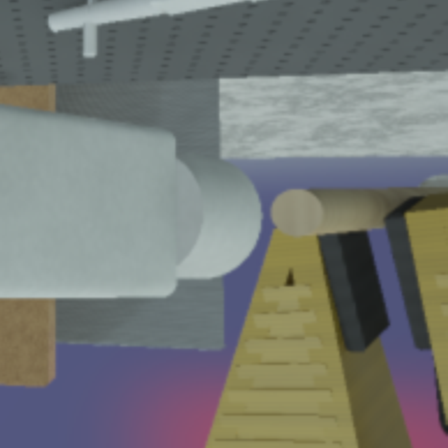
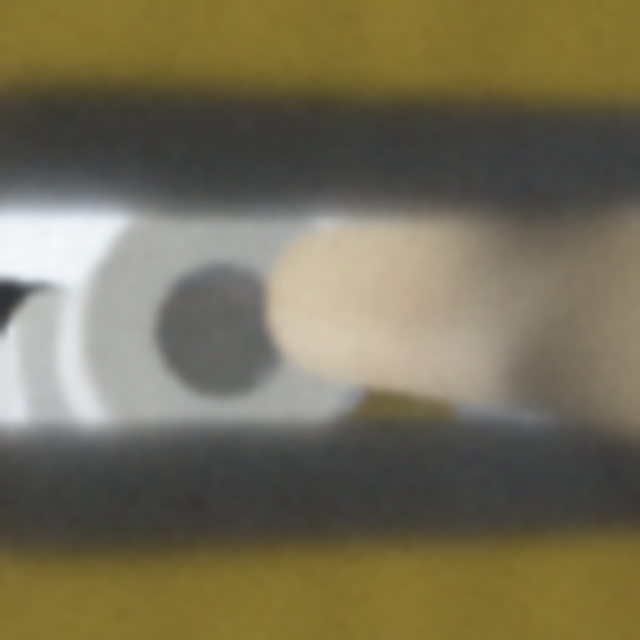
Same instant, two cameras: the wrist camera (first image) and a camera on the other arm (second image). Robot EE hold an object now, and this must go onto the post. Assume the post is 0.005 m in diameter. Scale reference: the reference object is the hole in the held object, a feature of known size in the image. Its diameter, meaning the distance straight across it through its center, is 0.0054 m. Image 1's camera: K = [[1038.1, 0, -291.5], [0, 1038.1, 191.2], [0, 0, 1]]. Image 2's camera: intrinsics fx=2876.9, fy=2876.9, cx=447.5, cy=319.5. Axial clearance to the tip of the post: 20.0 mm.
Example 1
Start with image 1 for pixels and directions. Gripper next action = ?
Swing the object's tail end 4.0 deg down in the image and 7.0 deg toward the camera, pivoting on its leading end. Move the object 1.5 mm toward the camera. Then slide it straight on.
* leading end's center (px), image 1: (201, 217)
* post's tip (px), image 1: (296, 212)
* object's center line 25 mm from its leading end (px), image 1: (29, 204)
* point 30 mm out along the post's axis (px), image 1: (169, 219)
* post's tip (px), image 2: (342, 302)
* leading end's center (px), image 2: (222, 330)
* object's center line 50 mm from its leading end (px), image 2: (110, 411)
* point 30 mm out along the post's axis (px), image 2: (169, 290)
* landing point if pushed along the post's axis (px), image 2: (348, 346)
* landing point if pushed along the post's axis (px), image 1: (281, 212)

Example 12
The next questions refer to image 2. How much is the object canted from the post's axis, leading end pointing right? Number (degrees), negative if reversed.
-4.4

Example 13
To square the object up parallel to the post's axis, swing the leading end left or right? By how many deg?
right, 4.4 deg

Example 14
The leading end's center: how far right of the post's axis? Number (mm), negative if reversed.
0.2
